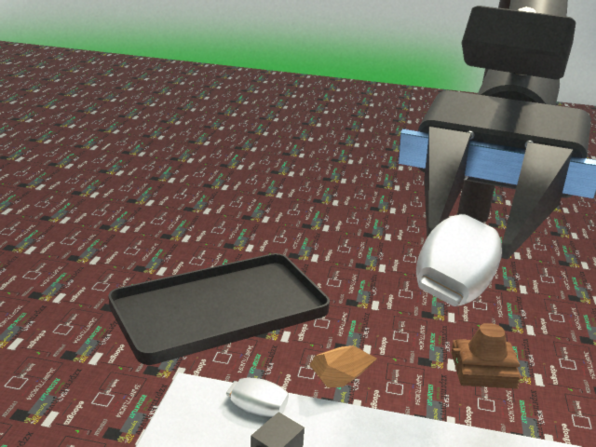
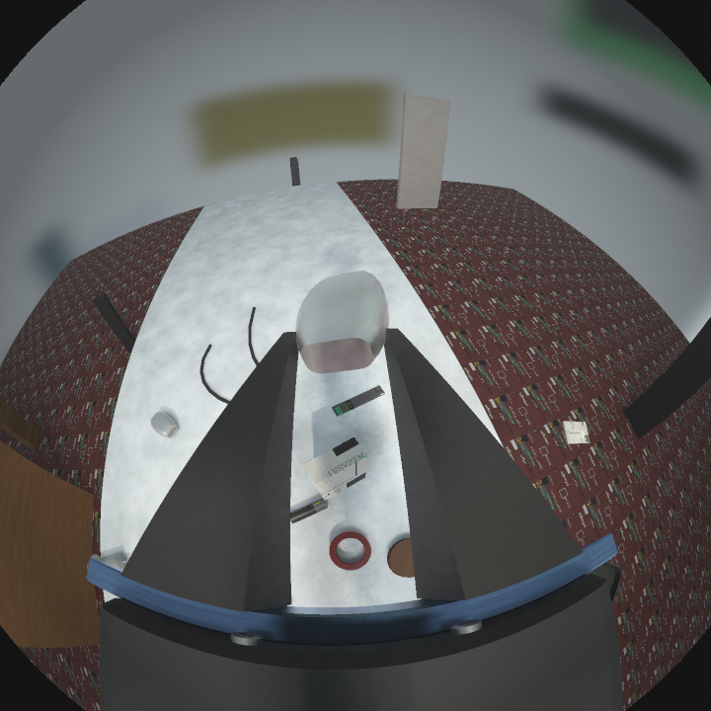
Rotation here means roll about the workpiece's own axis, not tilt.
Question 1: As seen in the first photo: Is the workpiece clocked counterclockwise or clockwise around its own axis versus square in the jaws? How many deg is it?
14 degrees clockwise
